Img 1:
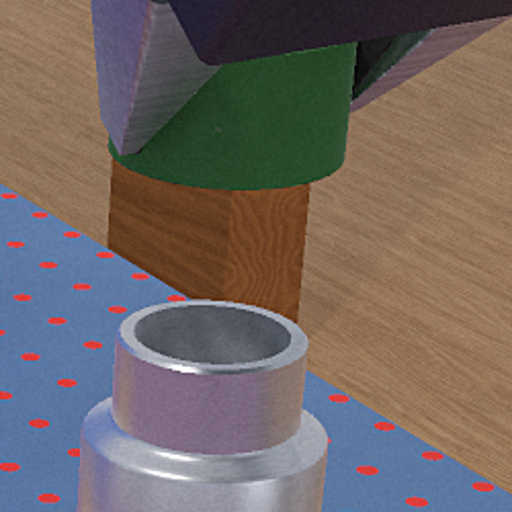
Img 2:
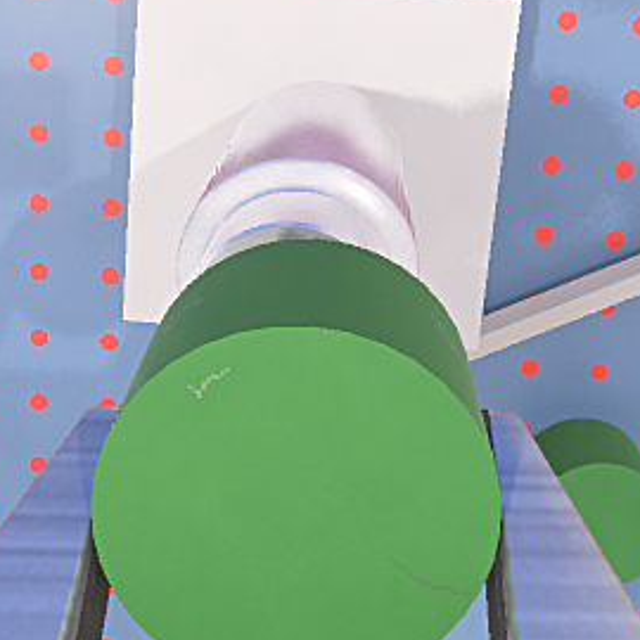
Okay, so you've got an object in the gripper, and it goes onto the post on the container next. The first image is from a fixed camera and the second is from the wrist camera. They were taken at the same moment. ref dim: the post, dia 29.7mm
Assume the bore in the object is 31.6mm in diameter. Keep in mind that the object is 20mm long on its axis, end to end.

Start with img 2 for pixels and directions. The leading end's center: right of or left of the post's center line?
Right
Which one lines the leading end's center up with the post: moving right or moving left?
Left
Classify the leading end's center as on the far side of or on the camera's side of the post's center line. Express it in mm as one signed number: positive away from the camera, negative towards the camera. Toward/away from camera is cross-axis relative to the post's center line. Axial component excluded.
-5.8
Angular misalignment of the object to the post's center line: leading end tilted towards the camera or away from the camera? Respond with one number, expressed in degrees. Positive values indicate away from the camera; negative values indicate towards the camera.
0
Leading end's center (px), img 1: [225, 152]
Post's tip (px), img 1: [212, 333]
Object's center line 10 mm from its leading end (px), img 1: [230, 89]
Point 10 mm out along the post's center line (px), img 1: [216, 273]
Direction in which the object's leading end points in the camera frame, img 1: [0.00, 0.88, 0.47]
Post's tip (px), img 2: [289, 323]
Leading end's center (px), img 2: [307, 392]
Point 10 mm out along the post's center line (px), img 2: [284, 358]
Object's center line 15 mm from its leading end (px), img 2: [299, 478]
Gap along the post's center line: 27.1 mm
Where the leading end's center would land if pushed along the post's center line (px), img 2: [318, 288]
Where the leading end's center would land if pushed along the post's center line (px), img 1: [212, 318]
